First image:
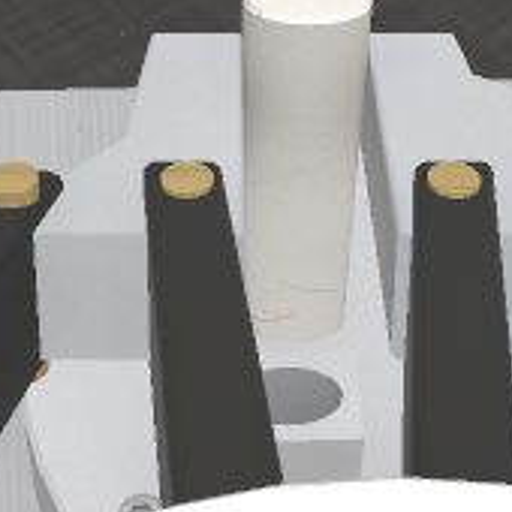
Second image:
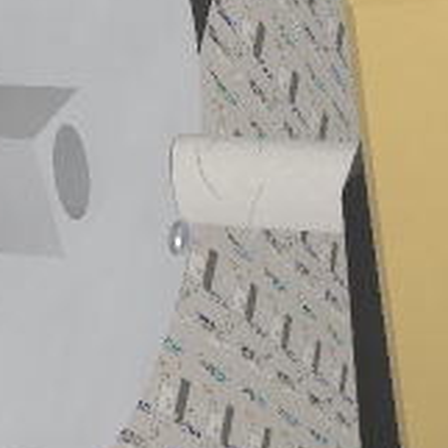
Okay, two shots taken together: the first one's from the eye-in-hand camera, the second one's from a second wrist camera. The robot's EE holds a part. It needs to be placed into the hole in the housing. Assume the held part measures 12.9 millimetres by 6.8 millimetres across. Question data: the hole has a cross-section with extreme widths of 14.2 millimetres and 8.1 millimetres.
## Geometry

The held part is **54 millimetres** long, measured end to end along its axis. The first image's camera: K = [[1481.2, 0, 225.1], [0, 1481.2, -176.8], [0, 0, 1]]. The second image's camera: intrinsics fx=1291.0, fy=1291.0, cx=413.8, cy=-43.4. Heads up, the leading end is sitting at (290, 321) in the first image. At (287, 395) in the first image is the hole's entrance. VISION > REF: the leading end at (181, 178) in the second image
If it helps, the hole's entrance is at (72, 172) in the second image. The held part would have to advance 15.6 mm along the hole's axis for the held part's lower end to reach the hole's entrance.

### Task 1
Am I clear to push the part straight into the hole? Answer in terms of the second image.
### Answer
No. Turn the part 2° counterclockwise, as seen from its back end. Then guide it straight in.
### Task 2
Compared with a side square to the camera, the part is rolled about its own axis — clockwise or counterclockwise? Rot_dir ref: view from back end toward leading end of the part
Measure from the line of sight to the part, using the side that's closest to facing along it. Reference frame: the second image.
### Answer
counterclockwise
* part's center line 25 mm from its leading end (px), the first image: (297, 187)
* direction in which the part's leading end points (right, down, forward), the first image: [-0.01, 0.80, 0.60]
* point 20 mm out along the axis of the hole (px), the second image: (212, 181)
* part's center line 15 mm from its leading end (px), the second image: (291, 184)
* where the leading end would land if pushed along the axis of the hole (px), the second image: (72, 171)
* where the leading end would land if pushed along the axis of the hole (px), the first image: (286, 394)
